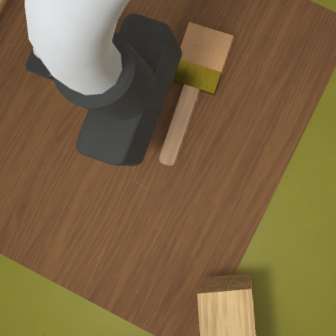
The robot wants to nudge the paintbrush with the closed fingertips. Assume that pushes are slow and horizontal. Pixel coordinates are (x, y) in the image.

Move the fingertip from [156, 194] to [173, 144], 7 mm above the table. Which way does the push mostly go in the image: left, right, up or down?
up

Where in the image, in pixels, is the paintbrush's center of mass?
[194, 82]

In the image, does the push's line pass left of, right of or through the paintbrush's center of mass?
Through it

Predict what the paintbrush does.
It slides along with almost no turn.
